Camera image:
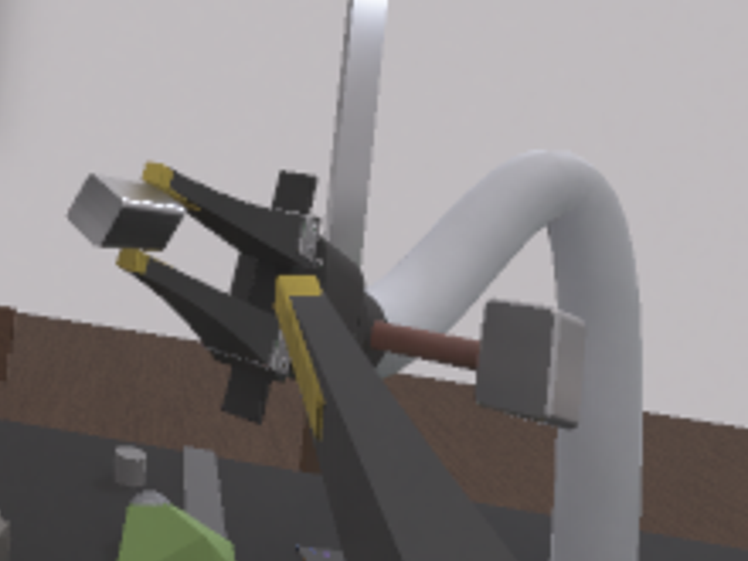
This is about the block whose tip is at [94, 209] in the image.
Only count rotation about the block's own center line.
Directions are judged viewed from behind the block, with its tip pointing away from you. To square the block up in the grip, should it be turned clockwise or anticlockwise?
Clockwise

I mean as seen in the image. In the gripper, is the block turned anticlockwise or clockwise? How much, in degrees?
Clockwise, 26 degrees

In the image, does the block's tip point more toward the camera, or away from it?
Toward
